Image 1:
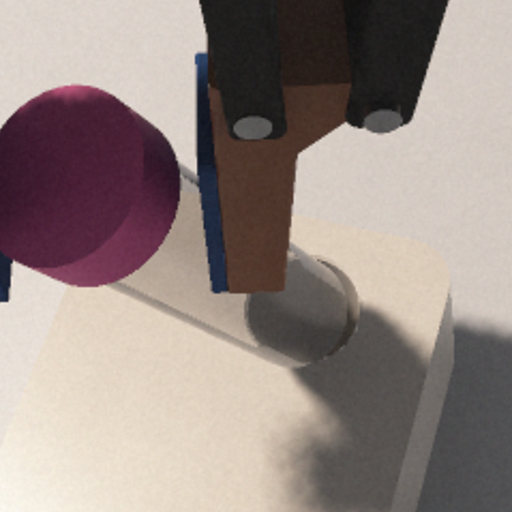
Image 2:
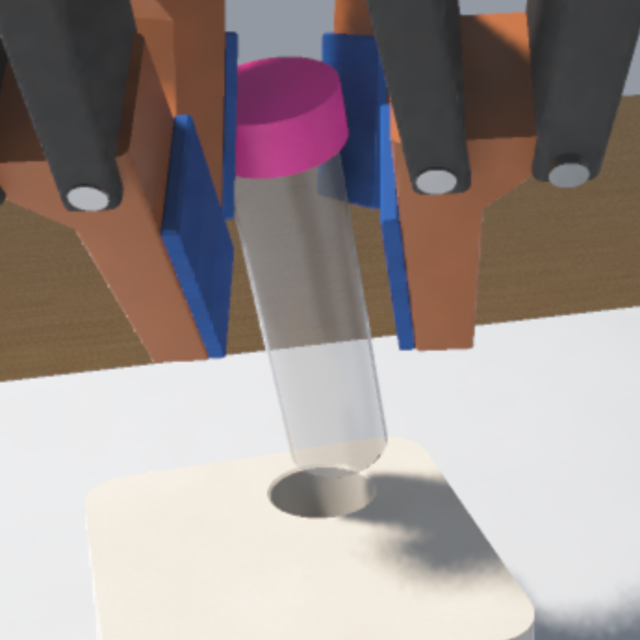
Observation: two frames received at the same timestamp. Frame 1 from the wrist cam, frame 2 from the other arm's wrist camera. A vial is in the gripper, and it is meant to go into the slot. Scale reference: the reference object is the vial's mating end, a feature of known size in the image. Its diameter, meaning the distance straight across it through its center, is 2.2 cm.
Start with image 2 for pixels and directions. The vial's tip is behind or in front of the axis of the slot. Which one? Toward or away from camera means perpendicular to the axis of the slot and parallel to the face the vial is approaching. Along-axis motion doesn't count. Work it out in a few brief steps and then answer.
Image 2: tip at (339, 445), slot at (322, 489)
Image 1: tip at (296, 313), slot at (302, 307)
Let g be the gap along the axis, d the offset away from image 2's camera, and s the offset to the right in image 2
s ≈ 4.1 mm
In image 2 it looks 9.5 mm out along the axis: 0.87 g + 0.49 d = 9.5
In image 1 it looks -1.5 mm across the axis (right is positive): 0.72 d + 0.7 s = -1.5
Solving: g = 14.3 mm, d = -6.1 mm
Answer: in front

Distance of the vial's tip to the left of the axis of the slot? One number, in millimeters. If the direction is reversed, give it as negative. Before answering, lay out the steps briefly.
Tip at (339, 445), slot at (322, 489)
Gap along the axis ≈ 14.3 mm
Pushed straight in, it lands at (341, 502)
Its miss has a component of 18.3 px to the right
Scale that way ≈ 4.42 px/mm
Offset = 18.3 / 4.42 = 4.1 mm
Answer: -4.1

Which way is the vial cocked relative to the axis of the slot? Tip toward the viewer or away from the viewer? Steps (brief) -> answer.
If it were straight, the vial would be seen about 63° from end-on
It's seen about 47° from end-on
Its top leans 63 - 47 = 16° toward the viewer, so its tip points away from the viewer
Answer: away

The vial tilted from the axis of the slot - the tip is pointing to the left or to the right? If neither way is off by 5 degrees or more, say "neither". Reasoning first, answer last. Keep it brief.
Tip at (339, 445)
50 mm back along its center line: (302, 262)
If it were straight, that would be at (333, 230)
The difference has a component of 31.1 px to the left
At about 4.91 px/mm, that's 31.1 / 4.91 = 6.3 mm
Its top leans asin(6.3 / 50) = 7° that way, so its tip points to the right
Answer: right
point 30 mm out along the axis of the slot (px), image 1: (283, 245)
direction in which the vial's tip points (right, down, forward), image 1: [0.42, 0.31, 0.86]
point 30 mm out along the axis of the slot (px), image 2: (318, 369)
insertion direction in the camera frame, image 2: [0.01, 0.95, 0.31]
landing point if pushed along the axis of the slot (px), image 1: (305, 340)

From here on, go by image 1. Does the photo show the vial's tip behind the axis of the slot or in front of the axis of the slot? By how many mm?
in front, 7.3 mm

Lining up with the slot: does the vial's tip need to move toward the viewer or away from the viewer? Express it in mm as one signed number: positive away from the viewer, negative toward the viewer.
7.3

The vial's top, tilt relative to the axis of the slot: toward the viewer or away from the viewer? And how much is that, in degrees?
toward, 5 degrees

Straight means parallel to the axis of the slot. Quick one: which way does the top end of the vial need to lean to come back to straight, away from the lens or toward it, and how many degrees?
Away from the lens, 5°
